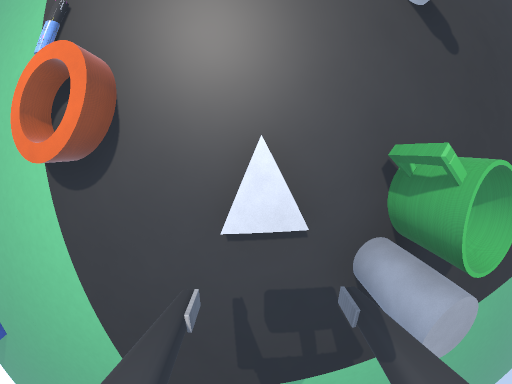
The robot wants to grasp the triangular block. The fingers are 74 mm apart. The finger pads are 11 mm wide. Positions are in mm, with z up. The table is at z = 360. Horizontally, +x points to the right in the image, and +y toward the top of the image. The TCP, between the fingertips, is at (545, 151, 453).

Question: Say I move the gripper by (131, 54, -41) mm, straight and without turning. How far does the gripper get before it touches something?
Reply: About 77 mm

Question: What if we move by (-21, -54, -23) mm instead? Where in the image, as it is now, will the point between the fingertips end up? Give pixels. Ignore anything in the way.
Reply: (236, 340)

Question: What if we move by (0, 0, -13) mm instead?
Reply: (269, 286)

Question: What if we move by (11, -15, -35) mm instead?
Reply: (283, 288)
